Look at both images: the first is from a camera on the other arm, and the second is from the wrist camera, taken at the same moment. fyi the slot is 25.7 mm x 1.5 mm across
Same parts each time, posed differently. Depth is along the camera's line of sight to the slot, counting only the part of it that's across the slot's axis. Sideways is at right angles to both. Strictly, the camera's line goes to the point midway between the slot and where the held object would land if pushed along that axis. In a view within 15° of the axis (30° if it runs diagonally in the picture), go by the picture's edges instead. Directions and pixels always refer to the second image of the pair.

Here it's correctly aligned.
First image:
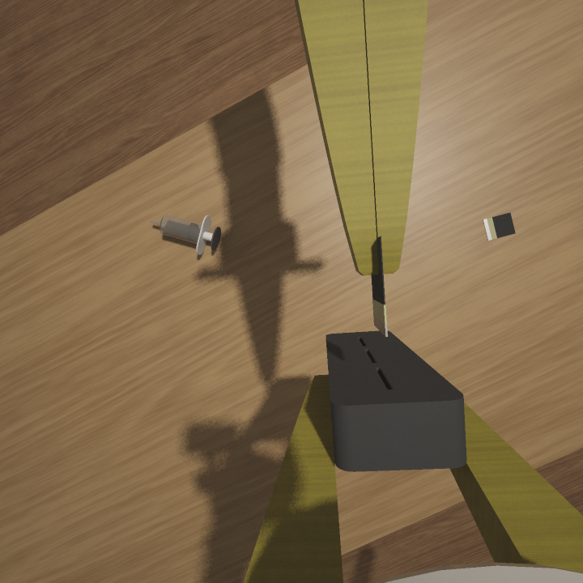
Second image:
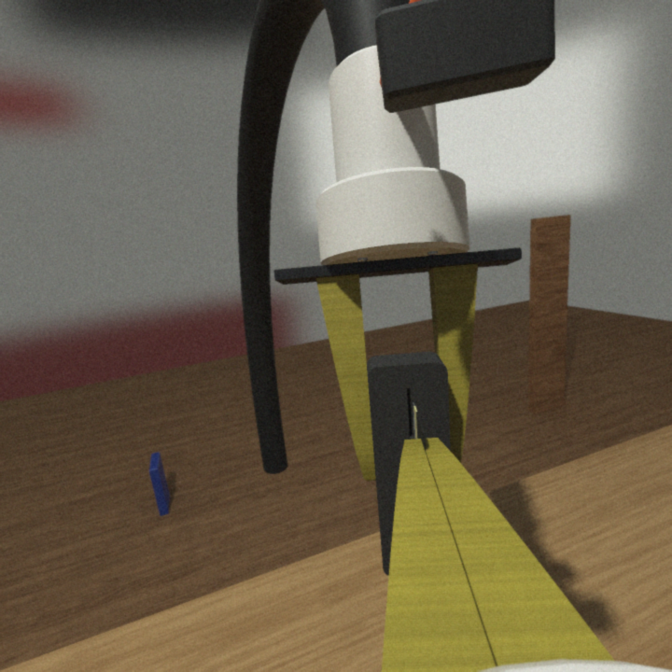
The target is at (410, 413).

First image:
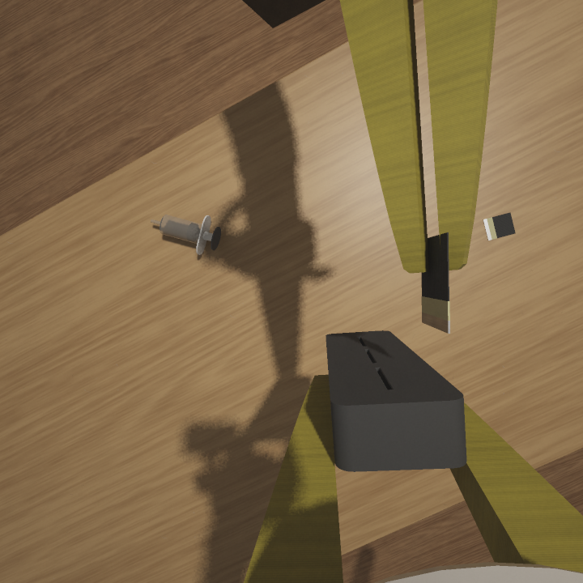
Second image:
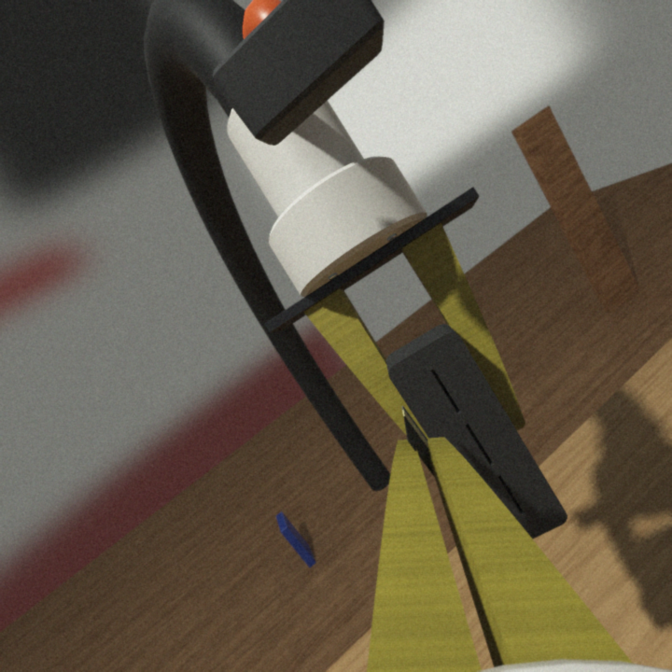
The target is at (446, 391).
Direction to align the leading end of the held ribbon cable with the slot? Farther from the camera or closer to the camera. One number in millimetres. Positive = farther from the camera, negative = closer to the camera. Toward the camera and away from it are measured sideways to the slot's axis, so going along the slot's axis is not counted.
-4.0
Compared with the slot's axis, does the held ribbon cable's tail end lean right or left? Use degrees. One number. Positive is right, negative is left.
-2
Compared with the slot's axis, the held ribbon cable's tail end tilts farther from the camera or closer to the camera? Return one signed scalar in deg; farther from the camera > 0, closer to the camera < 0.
0
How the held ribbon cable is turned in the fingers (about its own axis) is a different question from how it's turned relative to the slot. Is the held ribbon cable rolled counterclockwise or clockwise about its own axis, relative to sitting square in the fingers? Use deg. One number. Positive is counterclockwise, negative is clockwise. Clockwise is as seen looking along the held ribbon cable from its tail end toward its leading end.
31
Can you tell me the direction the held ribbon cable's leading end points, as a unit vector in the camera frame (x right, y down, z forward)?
[0.07, -0.27, 0.96]

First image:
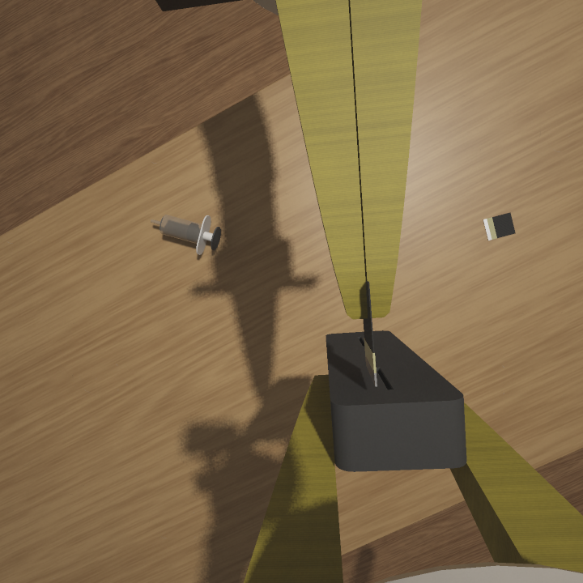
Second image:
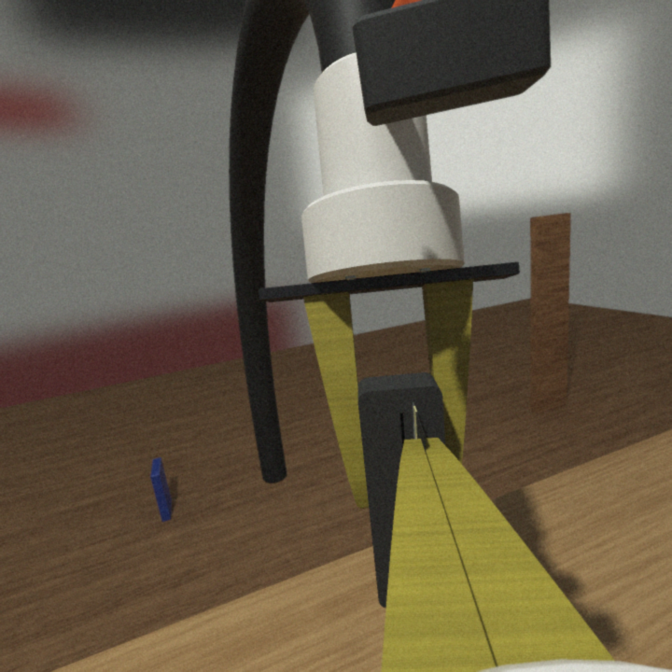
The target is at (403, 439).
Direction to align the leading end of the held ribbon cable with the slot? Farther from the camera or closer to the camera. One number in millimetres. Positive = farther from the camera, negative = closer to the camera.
5.8
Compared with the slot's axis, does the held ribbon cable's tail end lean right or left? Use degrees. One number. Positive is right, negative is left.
0
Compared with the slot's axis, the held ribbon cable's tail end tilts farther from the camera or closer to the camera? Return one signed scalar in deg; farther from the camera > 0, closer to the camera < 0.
0
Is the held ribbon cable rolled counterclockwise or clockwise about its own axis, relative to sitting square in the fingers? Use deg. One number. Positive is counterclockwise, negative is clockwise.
0
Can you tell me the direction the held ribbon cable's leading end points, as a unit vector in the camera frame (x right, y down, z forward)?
[0.03, -0.25, 0.97]

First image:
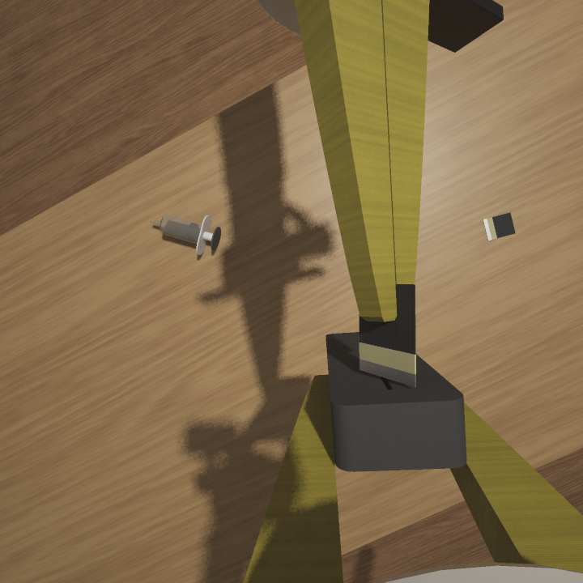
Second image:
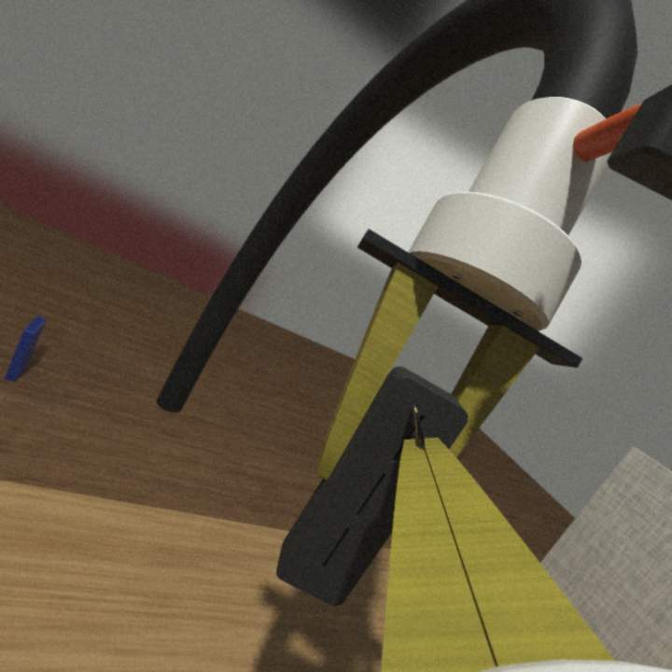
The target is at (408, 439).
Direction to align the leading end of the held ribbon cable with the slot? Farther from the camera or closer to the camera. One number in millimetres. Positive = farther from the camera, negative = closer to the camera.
3.5
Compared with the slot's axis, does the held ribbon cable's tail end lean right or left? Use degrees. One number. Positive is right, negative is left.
-2
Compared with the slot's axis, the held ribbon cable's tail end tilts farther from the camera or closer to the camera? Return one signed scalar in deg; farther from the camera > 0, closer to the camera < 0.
-2
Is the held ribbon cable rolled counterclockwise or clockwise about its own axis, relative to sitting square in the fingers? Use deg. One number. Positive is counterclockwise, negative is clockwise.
0
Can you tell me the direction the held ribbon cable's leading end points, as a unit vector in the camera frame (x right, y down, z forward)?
[0.05, -0.18, 0.98]
